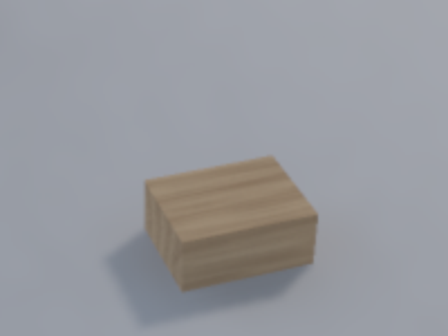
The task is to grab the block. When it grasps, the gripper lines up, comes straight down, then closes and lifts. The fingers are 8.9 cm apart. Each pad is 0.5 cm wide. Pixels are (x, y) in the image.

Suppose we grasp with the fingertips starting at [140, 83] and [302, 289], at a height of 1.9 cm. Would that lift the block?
No
